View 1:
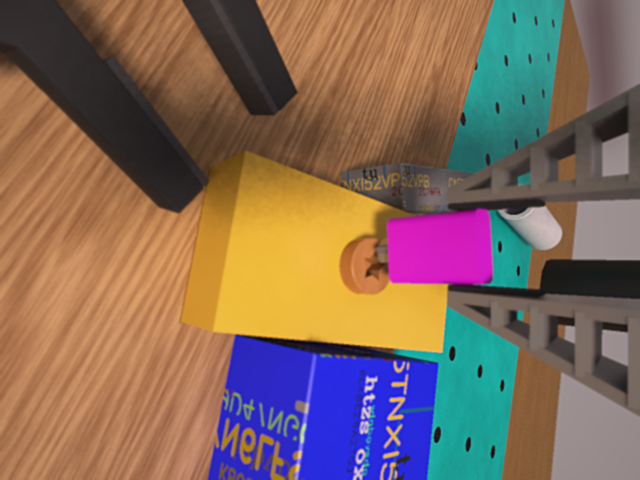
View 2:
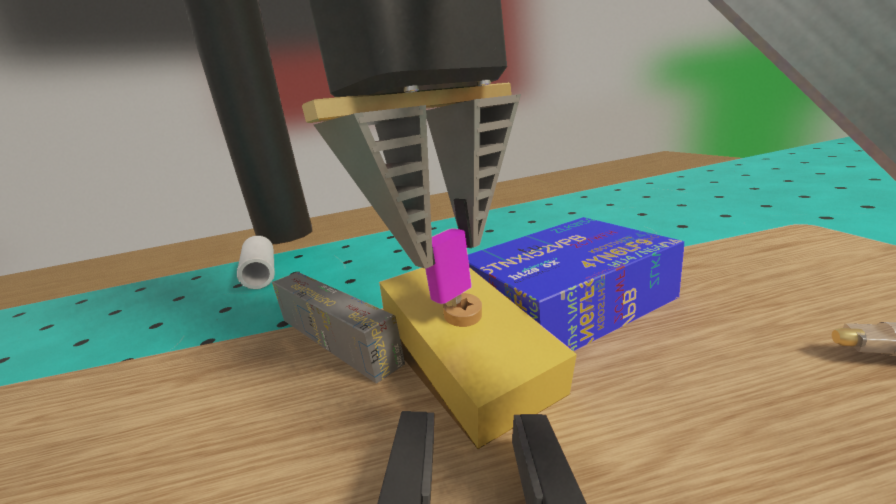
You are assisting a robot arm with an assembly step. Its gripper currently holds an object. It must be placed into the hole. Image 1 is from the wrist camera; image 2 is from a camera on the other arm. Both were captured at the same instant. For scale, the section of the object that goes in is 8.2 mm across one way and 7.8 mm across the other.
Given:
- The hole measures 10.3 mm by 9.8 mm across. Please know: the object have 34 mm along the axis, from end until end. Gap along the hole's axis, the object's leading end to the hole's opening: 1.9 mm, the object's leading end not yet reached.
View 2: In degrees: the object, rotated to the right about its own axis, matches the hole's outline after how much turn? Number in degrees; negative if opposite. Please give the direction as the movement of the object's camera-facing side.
-12
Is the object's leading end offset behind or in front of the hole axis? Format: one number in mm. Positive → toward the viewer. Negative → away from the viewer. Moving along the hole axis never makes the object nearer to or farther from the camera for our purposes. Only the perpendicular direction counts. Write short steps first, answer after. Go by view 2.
View 2: tip at (453, 303), hole at (462, 303)
View 1: tip at (380, 251), hole at (373, 266)
Let g be the gap along the axis, d the offset away from view 2's camera, and s the offset to the right in view 2
s ≈ -4.4 mm
In view 2 it looks 0.3 mm out along the axis: 0.79 g + 0.61 d + 0.01 s = 0.3
In view 1 it looks -4.6 mm across the axis (down is positive): 0.65 d + 0.76 s = -4.6
Solving: g = 1.9 mm, d = -1.9 mm
Answer: +1.9
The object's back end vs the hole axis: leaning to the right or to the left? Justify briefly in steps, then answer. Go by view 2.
Tip at (453, 303)
30 mm back along its center line: (443, 245)
If it were straight, that would be at (451, 247)
The difference has a component of 7.2 px to the left
At about 2.32 px/mm, that's 7.2 / 2.32 = 3.1 mm
Its back end leans asin(3.1 / 30) = 6° that way, so its tip points to the right
Answer: left
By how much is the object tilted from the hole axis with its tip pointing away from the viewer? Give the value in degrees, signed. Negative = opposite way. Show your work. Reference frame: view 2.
If it were straight, the object would be seen about 53° from end-on
It's seen about 58° from end-on
Its back end leans 58 - 53 = 5° away from the viewer, so its tip points toward the viewer
Answer: -5
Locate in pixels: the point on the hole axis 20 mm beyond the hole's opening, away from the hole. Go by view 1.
(423, 265)
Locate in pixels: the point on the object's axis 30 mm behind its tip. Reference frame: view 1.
(471, 247)
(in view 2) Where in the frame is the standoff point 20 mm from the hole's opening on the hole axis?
(461, 268)
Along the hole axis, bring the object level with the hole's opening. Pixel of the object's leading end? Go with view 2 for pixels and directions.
(453, 306)
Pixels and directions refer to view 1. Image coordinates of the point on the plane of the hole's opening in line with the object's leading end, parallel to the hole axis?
(376, 251)
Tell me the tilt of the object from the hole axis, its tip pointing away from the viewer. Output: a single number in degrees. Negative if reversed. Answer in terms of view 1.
-8
